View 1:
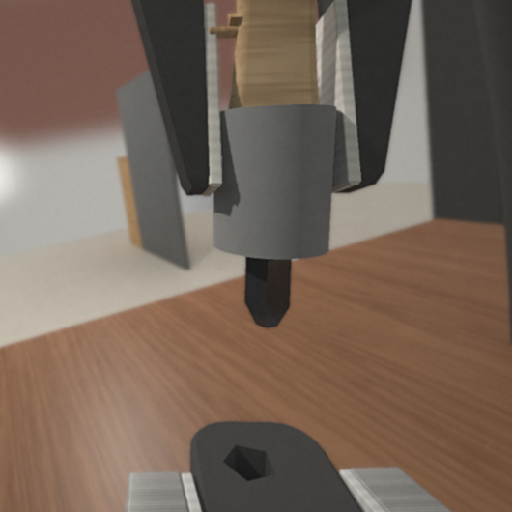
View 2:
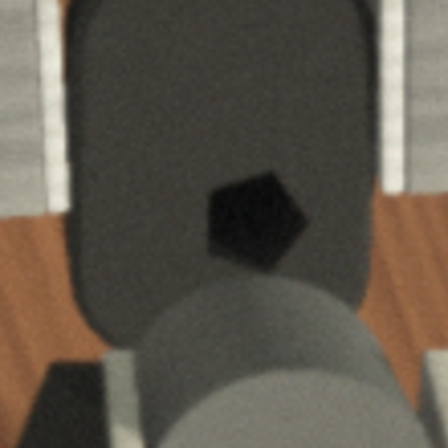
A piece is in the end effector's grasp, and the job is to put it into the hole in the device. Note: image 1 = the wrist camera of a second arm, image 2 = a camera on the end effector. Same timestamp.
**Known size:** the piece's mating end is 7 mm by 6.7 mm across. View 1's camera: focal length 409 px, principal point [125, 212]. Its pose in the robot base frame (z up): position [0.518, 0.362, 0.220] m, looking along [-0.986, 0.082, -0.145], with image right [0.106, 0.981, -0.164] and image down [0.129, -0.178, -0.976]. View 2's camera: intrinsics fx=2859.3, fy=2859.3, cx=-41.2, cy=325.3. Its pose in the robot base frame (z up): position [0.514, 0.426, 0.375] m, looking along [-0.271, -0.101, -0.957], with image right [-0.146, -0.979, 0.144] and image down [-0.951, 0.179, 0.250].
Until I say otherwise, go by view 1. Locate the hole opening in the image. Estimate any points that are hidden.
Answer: [249, 462]
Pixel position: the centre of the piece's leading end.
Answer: [266, 324]
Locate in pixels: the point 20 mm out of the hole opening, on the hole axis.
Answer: [252, 347]
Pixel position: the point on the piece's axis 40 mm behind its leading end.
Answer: [273, 74]
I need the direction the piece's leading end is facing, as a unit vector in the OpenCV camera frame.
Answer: [0.02, 0.99, 0.14]
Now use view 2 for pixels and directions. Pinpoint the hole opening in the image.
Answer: [253, 222]
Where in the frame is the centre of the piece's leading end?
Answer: [238, 346]
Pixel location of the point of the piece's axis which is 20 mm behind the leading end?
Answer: [268, 433]
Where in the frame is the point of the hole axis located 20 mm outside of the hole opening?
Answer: [280, 291]
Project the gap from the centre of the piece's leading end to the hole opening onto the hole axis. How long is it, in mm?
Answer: 22.5 mm
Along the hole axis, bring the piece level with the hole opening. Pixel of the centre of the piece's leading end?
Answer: [212, 264]
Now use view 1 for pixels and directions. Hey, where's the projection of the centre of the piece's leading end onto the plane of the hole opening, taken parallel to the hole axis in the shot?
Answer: [262, 448]
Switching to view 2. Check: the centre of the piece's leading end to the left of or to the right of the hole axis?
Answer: Left
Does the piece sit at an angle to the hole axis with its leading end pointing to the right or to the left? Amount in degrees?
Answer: 0°
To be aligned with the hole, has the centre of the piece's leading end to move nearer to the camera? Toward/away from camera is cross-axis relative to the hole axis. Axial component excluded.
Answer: Yes
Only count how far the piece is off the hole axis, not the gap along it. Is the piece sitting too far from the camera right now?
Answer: Yes
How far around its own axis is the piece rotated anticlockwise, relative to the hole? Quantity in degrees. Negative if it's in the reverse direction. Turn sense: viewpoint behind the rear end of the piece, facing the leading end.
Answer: 0
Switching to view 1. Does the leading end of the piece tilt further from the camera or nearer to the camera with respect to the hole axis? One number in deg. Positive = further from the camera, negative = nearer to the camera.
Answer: 0
